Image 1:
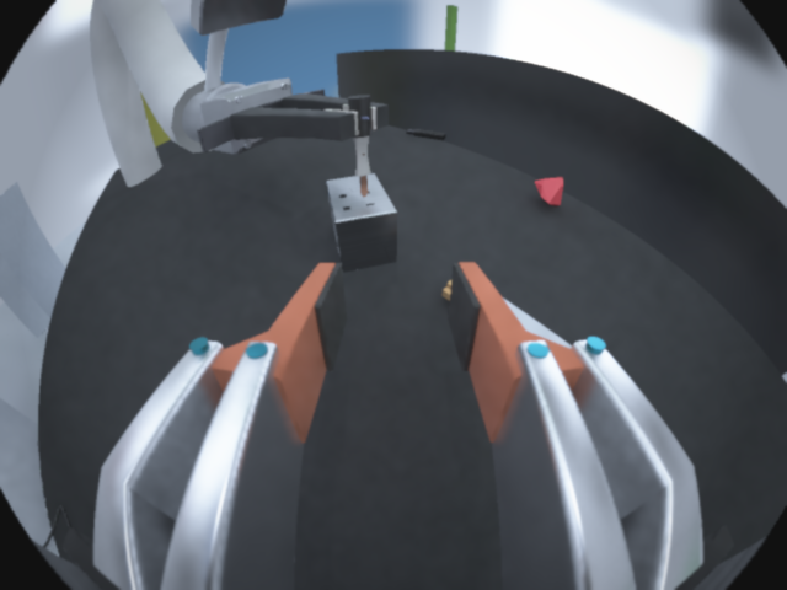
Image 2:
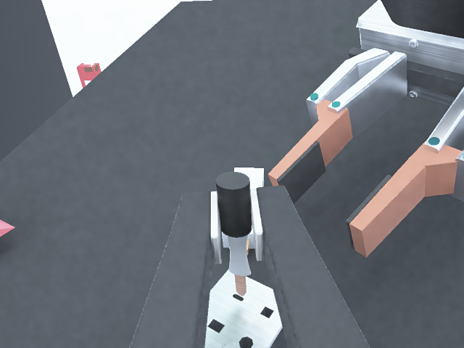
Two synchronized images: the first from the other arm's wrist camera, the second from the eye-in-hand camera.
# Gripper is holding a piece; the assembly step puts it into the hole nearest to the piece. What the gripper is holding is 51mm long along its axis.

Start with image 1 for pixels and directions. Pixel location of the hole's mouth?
(370, 204)
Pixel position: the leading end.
(364, 196)
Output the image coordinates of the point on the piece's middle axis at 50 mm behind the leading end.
(359, 99)
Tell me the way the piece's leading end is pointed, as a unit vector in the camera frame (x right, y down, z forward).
[-0.01, 0.68, 0.74]
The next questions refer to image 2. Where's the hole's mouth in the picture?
(238, 297)
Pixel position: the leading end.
(241, 295)
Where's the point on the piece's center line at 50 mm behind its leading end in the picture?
(232, 183)
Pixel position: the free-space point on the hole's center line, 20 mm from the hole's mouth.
(235, 260)
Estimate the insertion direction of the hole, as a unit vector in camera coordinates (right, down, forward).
[0.06, 0.81, 0.59]
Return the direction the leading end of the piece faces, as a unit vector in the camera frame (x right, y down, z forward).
[0.06, 0.81, 0.59]
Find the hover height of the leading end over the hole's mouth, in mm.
4.4 mm
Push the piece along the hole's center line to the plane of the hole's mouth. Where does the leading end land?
(242, 302)
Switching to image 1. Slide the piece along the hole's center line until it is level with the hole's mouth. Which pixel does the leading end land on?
(365, 204)
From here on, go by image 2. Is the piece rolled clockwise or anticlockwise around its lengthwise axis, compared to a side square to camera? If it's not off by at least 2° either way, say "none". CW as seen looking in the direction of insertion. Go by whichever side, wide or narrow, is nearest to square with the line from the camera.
Clockwise
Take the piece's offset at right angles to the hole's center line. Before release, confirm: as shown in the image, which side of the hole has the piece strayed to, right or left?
Right
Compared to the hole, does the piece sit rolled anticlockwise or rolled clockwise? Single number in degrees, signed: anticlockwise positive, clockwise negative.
+16.5
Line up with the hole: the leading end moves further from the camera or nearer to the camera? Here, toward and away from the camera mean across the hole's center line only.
Further
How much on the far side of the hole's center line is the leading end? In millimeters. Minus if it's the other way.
-2.5
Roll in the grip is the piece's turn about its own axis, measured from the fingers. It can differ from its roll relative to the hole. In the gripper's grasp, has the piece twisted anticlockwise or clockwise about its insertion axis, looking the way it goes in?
Clockwise
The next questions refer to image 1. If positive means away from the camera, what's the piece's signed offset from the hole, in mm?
+0.7 mm
